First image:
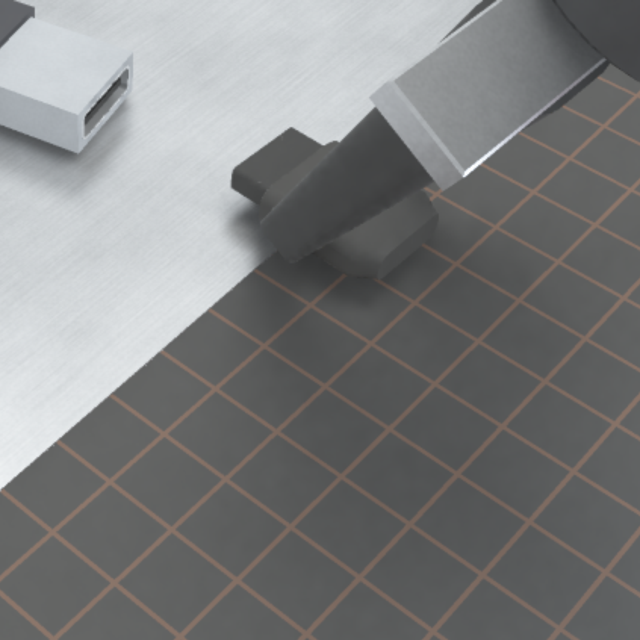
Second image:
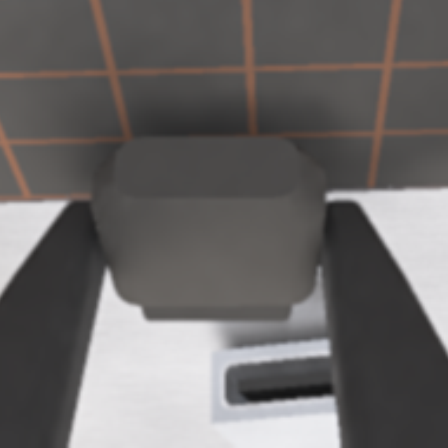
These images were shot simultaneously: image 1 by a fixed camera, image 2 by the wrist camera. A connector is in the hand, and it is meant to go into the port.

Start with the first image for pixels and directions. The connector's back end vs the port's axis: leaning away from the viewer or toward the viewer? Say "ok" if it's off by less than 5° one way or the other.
toward
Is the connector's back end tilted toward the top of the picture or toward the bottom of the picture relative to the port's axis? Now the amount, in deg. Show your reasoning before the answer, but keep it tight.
Tip at [261, 157]
30 mm back along its center line: [360, 217]
If it were straight, that would be at [377, 198]
The difference has a component of 23.6 px toward the bottom of the picture
At about 4.33 px/mm, that's 23.6 / 4.33 = 5.5 mm
Its back end leans asin(5.5 / 30) = 11° that way, so its tip points toward the top of the picture
Final answer: 11° down
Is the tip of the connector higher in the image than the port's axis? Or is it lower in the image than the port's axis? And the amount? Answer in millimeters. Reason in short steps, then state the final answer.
Tip at [261, 157], port at [106, 102]
Gap along the axis ≈ 43.4 mm
Pushed straight in, it lands at [106, 101]
Its miss has a component of 0.5 px toward the top of the picture
Scale that way ≈ 3.99 px/mm
Offset = 0.5 / 3.99 = 0.1 mm
Final answer: 0.1 mm higher
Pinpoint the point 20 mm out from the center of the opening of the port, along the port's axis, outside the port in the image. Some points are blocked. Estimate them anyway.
[176, 127]
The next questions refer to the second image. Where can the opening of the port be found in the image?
[284, 379]
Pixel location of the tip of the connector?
[217, 299]
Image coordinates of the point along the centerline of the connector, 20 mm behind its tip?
[213, 246]
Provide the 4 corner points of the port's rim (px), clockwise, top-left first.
[224, 364], [344, 352], [347, 395], [224, 407]
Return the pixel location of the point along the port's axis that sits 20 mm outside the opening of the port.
[256, 345]
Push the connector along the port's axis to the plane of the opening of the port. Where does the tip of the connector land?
[284, 381]
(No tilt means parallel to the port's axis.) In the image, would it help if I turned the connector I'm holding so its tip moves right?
Yes
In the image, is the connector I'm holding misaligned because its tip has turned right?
No
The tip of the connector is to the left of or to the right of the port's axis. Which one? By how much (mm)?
0.1 mm right
